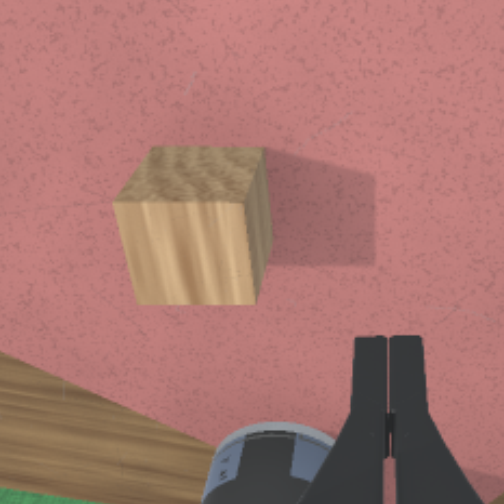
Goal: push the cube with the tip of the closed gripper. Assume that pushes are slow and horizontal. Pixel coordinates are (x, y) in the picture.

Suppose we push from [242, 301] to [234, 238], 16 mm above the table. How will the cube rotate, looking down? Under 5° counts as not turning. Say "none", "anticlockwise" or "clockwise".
anticlockwise

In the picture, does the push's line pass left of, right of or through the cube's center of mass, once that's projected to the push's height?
Right of it

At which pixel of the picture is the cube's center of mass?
[202, 223]

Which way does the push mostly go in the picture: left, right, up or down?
up
